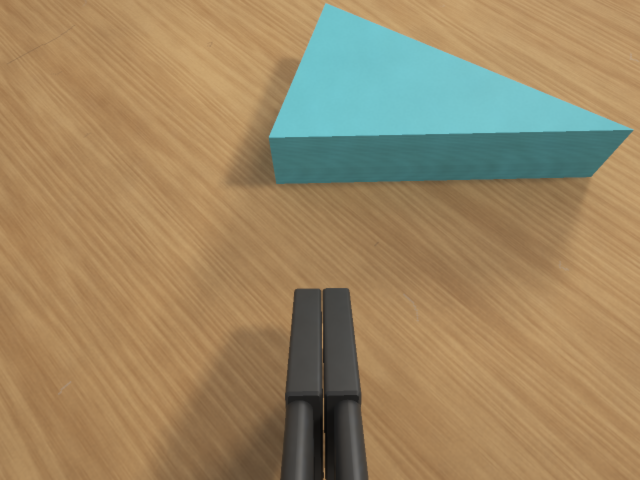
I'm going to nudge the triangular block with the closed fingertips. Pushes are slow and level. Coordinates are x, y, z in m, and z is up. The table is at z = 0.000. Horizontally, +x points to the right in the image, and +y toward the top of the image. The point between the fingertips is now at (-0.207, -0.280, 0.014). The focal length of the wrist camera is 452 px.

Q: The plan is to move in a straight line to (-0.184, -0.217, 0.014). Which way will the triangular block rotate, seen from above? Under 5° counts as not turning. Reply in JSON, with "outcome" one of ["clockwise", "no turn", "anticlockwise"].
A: {"outcome": "no turn"}

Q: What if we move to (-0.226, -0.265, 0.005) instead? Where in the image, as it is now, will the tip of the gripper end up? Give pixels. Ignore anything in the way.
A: (254, 282)

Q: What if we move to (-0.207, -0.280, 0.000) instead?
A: (322, 341)

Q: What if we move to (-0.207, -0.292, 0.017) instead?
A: (322, 375)
